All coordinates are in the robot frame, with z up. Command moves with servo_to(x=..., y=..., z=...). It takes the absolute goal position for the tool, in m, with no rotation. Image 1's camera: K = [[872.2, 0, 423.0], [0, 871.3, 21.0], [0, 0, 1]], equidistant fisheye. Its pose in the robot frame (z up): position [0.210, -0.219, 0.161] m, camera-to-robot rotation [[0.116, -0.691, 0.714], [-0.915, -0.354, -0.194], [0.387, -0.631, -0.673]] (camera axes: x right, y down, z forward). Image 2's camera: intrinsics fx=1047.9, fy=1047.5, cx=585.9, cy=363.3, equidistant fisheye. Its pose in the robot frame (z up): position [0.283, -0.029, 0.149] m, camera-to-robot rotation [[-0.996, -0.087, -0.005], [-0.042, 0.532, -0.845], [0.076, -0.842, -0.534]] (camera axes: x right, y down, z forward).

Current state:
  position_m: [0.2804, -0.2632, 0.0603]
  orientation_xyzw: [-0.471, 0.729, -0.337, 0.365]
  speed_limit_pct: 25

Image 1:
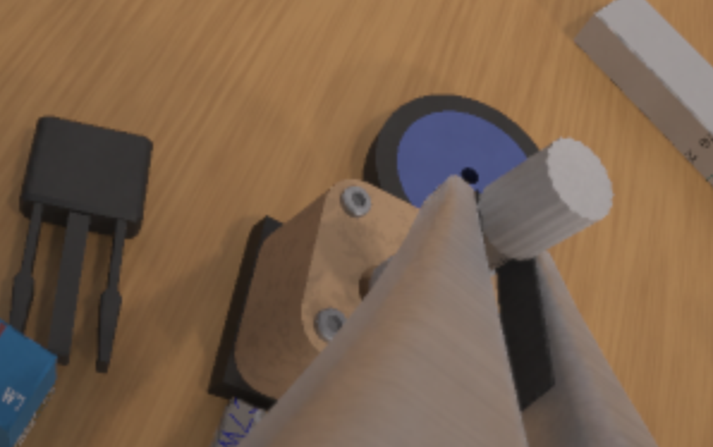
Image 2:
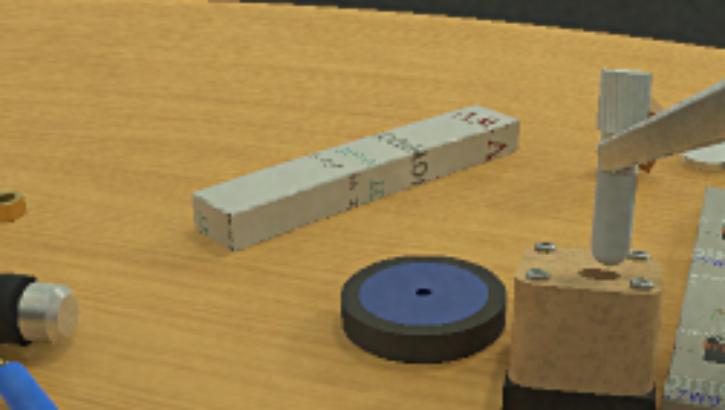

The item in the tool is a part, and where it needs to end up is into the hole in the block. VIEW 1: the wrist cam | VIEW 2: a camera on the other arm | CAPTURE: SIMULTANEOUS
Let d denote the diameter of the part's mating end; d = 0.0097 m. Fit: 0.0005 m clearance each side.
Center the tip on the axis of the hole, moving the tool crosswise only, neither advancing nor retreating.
servo_to(x=0.2826, y=-0.2651, z=0.0599)
